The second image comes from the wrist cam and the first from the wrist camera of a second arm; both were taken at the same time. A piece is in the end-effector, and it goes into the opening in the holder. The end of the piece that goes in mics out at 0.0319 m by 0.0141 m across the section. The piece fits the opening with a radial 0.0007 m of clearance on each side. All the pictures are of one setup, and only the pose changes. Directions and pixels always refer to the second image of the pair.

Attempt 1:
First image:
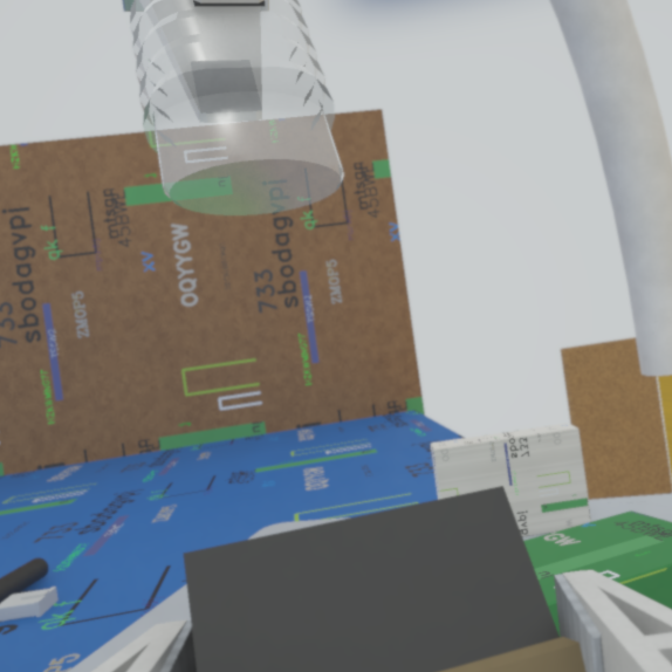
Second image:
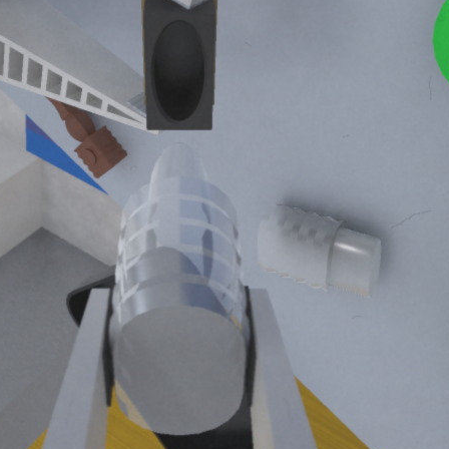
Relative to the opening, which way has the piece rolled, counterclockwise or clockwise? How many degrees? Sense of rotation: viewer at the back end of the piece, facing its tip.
0°

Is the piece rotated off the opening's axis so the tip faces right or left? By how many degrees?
0°

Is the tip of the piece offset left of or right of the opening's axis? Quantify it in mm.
0 mm

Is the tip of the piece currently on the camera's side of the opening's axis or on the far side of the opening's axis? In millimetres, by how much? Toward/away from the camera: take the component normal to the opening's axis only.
0 mm

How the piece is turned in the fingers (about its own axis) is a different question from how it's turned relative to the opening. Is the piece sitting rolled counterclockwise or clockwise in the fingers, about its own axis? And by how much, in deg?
0°

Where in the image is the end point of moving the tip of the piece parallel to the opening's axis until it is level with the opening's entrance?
(179, 75)

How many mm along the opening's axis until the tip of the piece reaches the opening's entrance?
65 mm

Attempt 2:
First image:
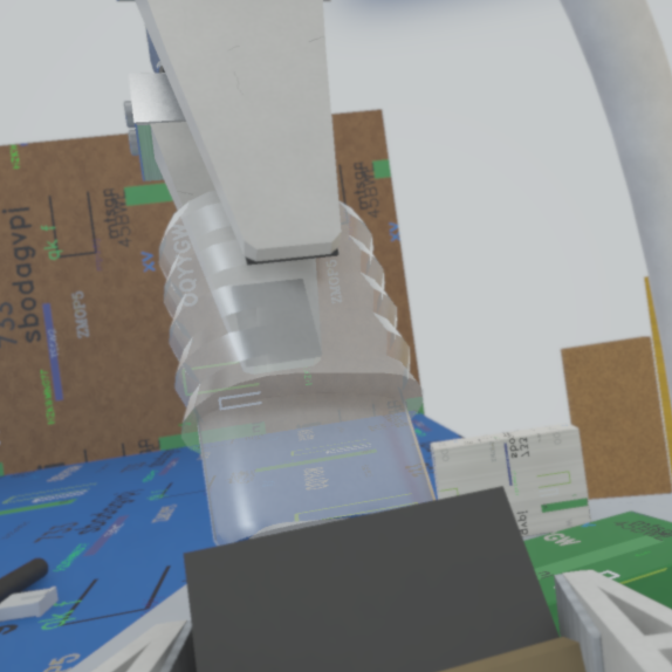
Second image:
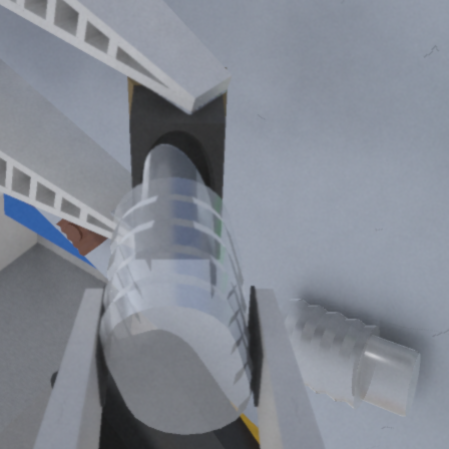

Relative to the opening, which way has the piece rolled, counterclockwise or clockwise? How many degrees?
15° counterclockwise

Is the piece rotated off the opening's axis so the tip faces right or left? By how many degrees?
0°

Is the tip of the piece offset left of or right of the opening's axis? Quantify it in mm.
0 mm

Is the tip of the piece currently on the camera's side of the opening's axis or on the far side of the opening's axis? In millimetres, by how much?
0 mm

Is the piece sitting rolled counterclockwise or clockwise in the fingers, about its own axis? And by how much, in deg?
15° counterclockwise

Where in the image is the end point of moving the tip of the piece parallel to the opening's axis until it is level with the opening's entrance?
(179, 194)

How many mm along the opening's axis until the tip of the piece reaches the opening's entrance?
2 mm

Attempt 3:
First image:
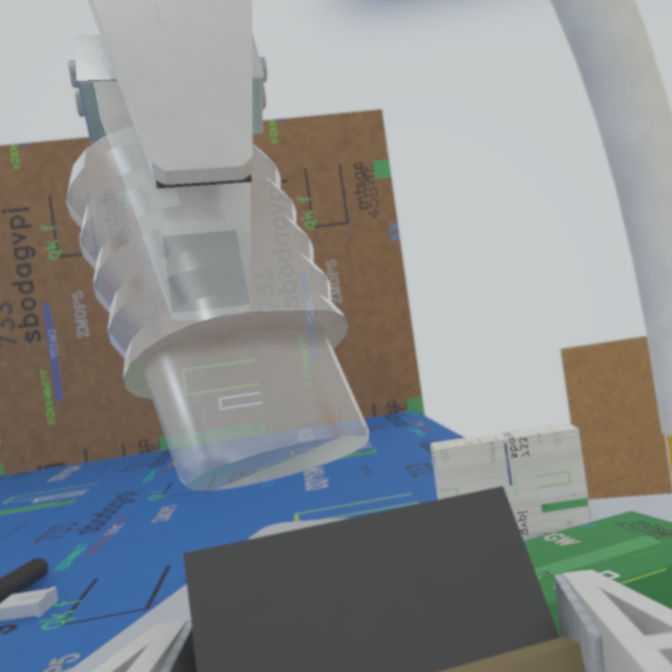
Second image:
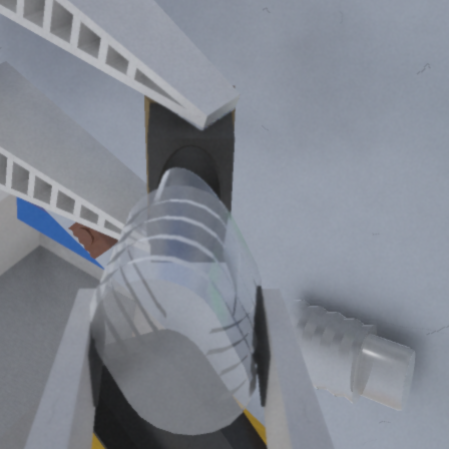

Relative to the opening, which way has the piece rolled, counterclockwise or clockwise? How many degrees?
27° counterclockwise

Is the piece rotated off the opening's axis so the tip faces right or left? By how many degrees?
7° right

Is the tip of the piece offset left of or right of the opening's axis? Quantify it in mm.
3 mm right

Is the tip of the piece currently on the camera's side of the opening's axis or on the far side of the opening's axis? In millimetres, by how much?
5 mm to the camera's side

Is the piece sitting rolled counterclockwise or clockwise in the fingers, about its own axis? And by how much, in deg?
27° counterclockwise

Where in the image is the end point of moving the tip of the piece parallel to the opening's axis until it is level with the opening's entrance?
(200, 189)

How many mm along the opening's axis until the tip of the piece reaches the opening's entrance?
14 mm

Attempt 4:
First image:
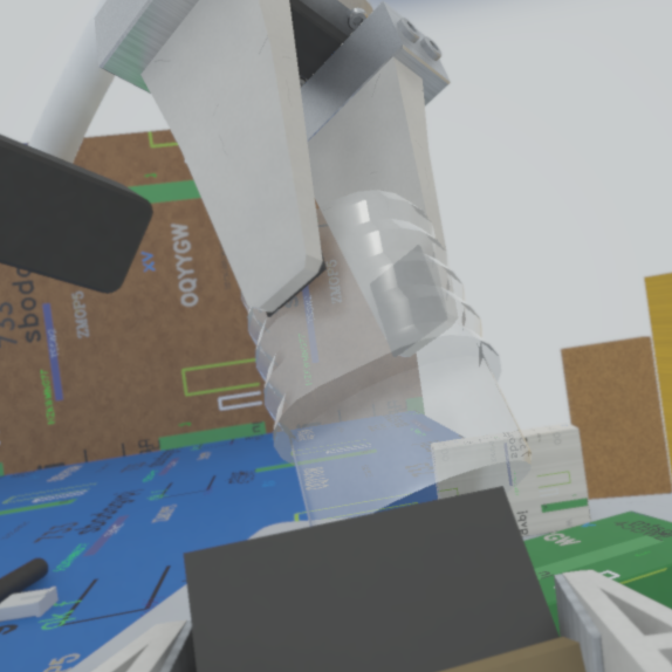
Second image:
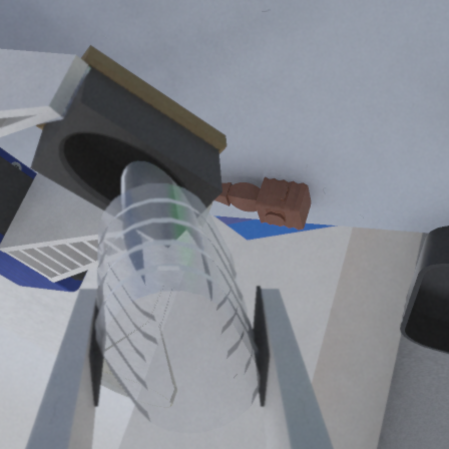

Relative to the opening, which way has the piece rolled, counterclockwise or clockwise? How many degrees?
28° clockwise

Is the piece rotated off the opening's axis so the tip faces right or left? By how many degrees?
5° left

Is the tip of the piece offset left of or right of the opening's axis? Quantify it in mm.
9 mm right

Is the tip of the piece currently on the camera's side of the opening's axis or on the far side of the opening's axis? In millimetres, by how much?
8 mm to the far side

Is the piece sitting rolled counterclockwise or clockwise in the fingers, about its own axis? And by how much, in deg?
25° counterclockwise

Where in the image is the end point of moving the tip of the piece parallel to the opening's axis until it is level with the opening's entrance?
(162, 210)

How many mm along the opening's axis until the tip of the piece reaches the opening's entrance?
1 mm

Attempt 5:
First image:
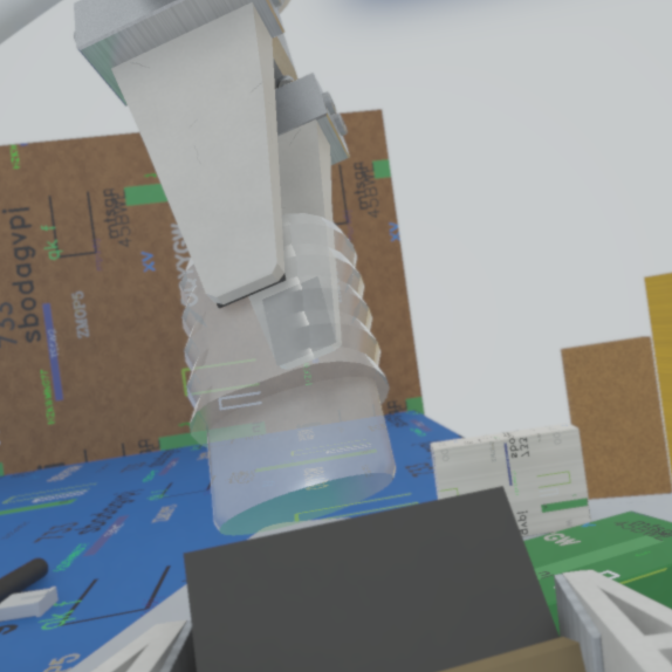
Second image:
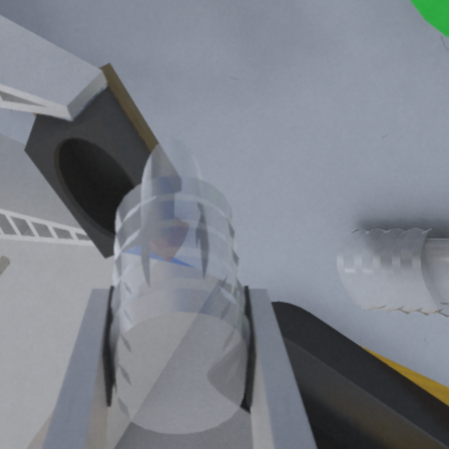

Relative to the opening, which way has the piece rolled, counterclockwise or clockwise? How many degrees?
27° clockwise

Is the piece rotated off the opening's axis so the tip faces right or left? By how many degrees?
3° left

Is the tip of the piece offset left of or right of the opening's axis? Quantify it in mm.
17 mm right

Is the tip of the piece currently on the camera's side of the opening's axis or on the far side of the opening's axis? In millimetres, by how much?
12 mm to the camera's side

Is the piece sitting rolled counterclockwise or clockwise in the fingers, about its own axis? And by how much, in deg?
0°

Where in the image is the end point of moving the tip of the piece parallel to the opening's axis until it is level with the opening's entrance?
(172, 159)

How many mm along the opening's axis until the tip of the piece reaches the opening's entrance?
14 mm
